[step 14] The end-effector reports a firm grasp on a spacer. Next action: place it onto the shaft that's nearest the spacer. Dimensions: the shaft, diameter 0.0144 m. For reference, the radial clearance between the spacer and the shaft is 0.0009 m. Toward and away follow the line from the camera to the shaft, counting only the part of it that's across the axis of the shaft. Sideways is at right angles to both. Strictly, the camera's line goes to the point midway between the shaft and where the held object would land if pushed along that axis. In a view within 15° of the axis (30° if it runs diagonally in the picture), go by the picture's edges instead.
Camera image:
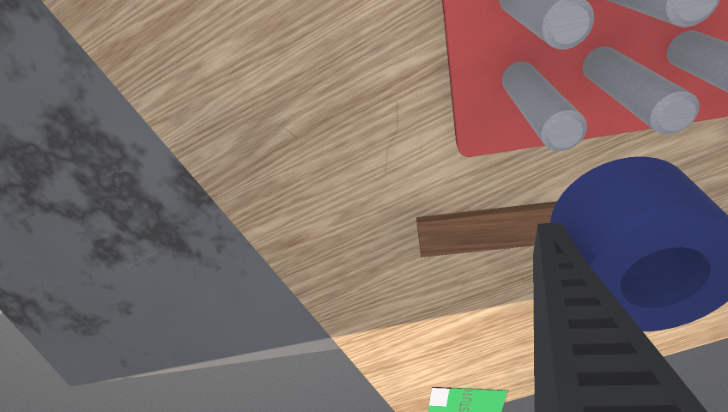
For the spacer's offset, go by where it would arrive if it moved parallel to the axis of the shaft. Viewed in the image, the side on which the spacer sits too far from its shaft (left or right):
Left

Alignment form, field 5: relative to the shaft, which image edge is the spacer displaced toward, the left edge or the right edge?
Left edge

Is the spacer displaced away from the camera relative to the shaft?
No

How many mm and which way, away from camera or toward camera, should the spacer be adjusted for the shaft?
3.2 mm away from the camera.

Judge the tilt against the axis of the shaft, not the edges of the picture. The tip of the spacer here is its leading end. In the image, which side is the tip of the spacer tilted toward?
Right

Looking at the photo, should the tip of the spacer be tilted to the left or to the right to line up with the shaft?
To the left.

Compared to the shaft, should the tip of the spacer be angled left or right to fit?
Left.
